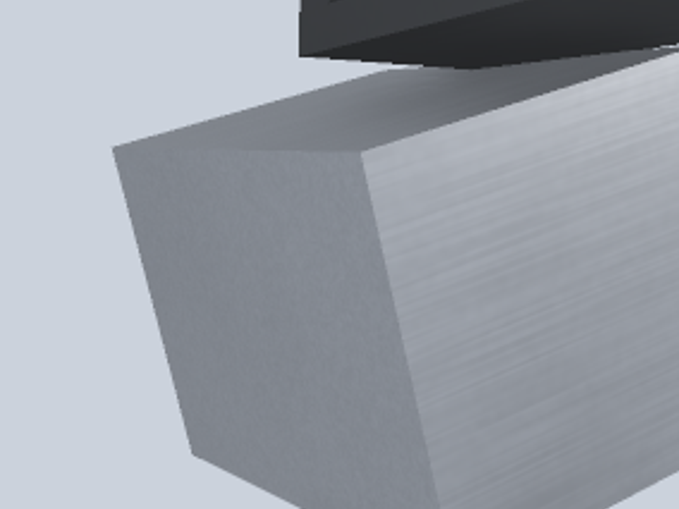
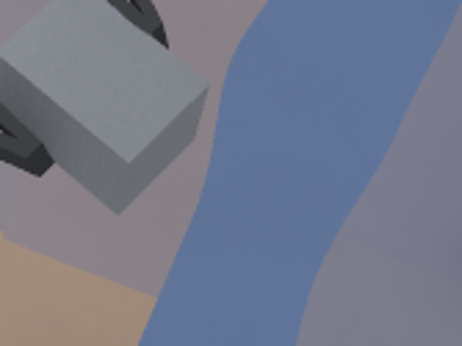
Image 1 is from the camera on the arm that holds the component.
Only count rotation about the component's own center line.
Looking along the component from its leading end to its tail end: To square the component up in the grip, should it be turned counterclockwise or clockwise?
Counterclockwise
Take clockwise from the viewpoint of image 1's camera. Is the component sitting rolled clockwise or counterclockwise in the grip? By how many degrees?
Counterclockwise, 17°
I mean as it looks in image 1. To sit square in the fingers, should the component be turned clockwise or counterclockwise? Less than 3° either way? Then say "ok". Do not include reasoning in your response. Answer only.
Clockwise
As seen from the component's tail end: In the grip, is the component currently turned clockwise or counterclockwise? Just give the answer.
Counterclockwise
